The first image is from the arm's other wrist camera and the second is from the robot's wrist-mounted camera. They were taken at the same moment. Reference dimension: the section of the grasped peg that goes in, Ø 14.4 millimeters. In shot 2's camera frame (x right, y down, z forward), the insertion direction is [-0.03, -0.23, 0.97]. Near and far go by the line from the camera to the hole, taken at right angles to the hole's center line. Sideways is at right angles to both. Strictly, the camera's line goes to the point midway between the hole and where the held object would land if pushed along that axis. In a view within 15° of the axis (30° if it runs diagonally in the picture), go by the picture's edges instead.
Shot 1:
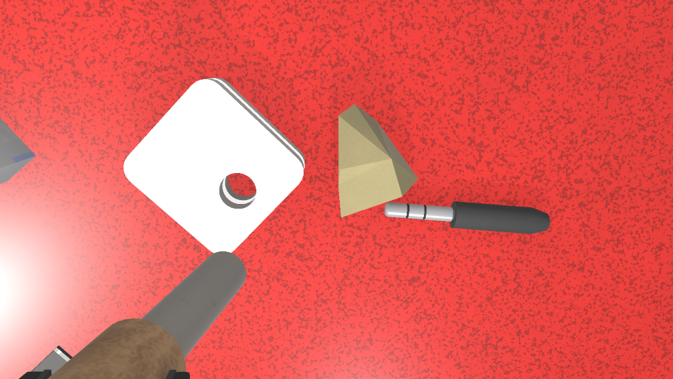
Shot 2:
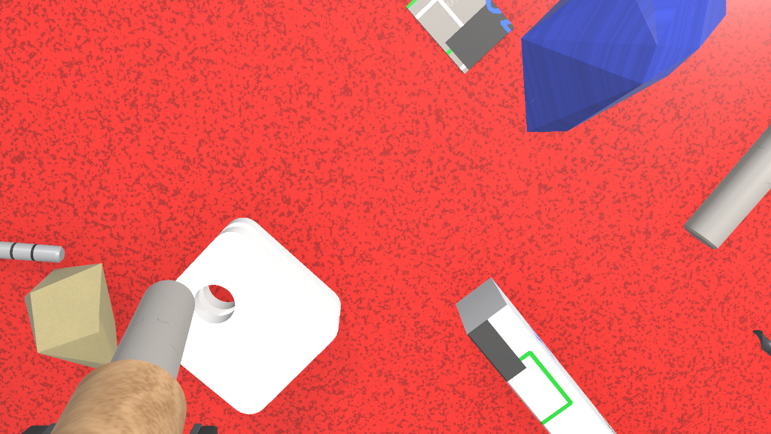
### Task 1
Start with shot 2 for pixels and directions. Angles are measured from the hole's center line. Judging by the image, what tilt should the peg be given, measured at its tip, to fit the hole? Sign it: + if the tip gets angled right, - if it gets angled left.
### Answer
9.6°

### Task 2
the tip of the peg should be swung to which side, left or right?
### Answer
right

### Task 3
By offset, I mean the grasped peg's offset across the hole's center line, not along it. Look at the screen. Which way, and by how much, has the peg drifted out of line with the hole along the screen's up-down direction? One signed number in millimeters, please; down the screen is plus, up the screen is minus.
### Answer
-16.8 mm

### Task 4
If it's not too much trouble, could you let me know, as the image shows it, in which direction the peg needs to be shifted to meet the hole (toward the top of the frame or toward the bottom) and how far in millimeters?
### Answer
Toward the bottom of the frame, 16.8 mm
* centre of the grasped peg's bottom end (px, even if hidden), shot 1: (225, 271)
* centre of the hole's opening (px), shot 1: (237, 191)
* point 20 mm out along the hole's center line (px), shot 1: (229, 203)
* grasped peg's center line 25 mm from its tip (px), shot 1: (195, 303)
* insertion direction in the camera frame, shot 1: [-0.03, -0.23, 0.97]
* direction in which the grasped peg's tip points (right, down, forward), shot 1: [0.14, -0.21, 0.97]
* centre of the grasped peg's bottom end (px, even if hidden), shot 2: (168, 303)
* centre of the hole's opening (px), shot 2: (214, 304)
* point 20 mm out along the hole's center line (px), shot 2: (199, 326)
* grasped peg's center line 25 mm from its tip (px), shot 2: (155, 340)
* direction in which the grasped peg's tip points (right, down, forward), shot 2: [-0.19, -0.23, 0.95]
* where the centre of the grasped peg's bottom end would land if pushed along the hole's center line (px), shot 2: (206, 259)
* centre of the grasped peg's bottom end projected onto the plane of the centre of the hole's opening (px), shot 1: (243, 231)

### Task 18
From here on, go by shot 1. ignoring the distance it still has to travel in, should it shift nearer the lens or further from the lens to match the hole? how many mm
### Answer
nearer the lens, 13.9 mm

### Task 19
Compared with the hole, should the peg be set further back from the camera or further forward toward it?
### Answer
Further forward

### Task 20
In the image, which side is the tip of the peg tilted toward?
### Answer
Right
